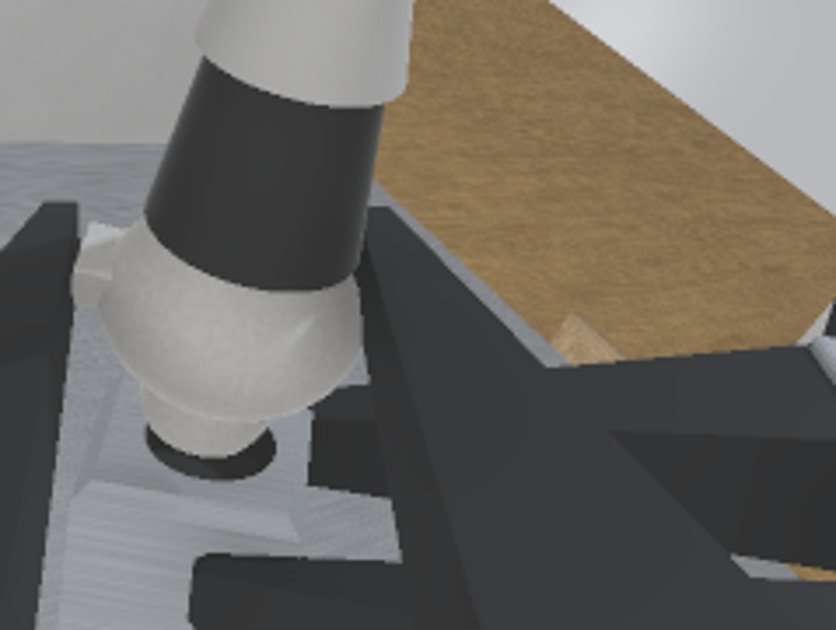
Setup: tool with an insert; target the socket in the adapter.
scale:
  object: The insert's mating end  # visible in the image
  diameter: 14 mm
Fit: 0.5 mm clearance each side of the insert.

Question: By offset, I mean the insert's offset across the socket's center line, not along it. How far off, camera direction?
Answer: 8.0 mm too close to the camera.
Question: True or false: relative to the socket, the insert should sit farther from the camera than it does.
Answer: True
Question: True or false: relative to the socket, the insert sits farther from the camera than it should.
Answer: False
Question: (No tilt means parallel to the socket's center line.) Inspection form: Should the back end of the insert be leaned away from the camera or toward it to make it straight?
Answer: The back end should be leaned 3.2° away from the camera.
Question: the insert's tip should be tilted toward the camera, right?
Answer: yes
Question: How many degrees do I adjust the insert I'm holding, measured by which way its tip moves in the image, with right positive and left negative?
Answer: 6.1°
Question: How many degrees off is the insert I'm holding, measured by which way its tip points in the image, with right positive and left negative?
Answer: -6.1°
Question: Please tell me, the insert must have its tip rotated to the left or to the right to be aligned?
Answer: To the right.
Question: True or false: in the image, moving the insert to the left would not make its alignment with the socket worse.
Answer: False
